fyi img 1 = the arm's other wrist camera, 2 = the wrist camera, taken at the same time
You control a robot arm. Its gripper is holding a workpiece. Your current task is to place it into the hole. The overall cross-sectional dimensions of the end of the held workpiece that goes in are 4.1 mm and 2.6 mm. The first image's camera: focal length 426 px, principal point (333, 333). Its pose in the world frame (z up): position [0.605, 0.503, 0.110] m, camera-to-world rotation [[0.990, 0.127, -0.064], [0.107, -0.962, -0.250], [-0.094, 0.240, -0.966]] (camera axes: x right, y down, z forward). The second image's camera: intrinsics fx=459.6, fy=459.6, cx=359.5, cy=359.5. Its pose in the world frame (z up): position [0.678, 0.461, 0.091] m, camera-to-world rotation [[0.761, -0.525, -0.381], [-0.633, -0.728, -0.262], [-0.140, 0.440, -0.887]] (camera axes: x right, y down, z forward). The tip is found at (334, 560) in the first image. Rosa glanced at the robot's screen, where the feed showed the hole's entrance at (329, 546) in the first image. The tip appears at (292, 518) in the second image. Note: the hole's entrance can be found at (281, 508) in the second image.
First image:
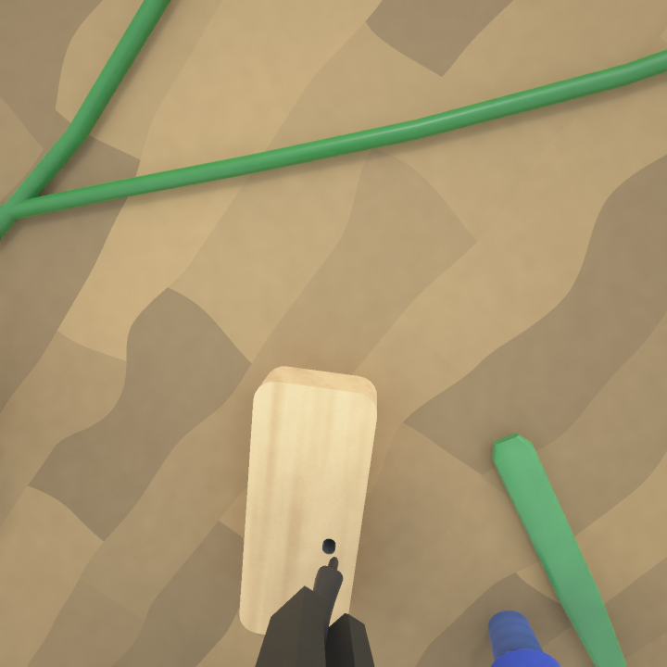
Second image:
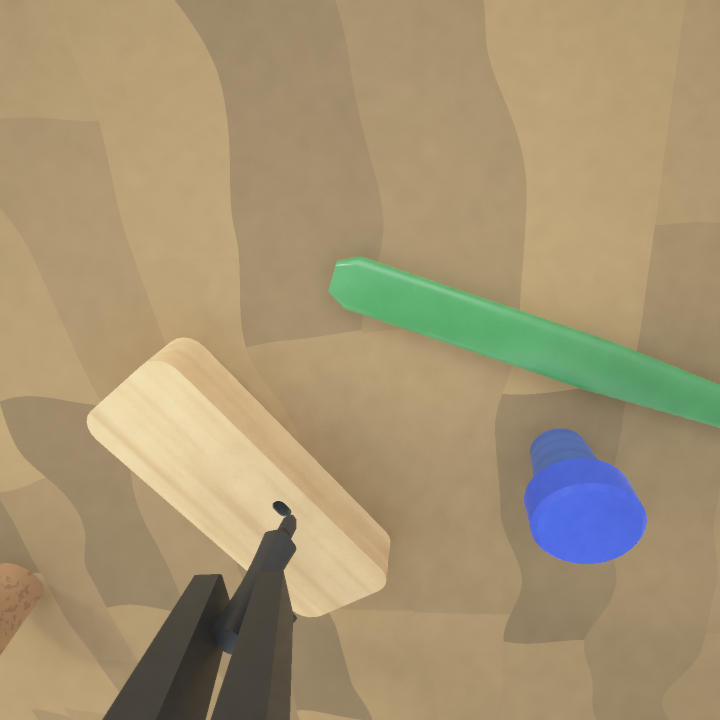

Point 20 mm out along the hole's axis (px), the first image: (319, 610)
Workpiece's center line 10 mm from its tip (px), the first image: (326, 587)
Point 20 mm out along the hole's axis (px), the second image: (252, 581)
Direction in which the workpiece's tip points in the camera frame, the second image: [0.26, -0.45, 0.85]
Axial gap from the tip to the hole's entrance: 2 mm
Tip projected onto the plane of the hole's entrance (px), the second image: (294, 512)
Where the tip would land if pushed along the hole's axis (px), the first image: (335, 555)

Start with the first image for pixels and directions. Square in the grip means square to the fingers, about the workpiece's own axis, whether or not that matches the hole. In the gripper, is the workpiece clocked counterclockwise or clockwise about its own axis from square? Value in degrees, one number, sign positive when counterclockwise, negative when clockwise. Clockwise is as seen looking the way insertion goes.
23

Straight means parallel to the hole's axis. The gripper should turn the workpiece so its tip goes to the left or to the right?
So the tip goes to the left.

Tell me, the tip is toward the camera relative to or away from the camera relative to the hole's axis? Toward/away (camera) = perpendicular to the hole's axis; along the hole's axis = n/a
Away

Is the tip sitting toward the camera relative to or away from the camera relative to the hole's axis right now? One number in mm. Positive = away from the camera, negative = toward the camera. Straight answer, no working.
3

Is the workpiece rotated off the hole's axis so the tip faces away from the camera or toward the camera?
Away

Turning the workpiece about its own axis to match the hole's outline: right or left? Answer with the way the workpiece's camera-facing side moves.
Left

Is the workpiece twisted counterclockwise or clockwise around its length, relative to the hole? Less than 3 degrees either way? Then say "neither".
Clockwise

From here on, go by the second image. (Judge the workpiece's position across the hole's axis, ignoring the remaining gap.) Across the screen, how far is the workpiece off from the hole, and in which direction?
3 mm to the right

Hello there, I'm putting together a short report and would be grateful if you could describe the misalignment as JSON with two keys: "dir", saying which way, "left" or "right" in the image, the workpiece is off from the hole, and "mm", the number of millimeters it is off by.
{"dir": "right", "mm": 3}
